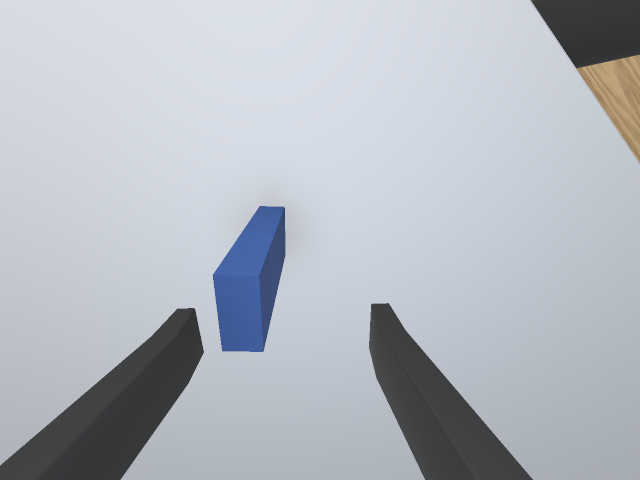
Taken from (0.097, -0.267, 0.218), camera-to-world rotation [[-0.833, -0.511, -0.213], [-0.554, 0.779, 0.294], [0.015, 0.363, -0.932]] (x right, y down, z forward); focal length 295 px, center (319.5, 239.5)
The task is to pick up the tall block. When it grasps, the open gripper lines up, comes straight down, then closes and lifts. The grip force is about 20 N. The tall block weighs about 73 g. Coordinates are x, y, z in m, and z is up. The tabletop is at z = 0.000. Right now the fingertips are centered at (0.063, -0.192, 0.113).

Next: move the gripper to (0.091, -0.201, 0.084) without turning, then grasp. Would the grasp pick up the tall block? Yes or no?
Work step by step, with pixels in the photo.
Open fingertips: (177, 254) and (326, 250)
Their height above the table: 0.084 m
Way in: clear.
The fingers overlap it by 0.026 m from their tips.
Width at the pads: 0.019 m
Once gripped, the pads press on it head-on.
Weight: about 73 g
Center of mass: (261, 261), 0.015 m horizontally from the middle of where it's gripped
The pads can hold that.
Answer: Yes

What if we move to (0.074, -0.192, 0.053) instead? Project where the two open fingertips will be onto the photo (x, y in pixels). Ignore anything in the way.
(220, 258) and (339, 255)

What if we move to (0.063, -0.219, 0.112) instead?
(229, 284) and (409, 279)
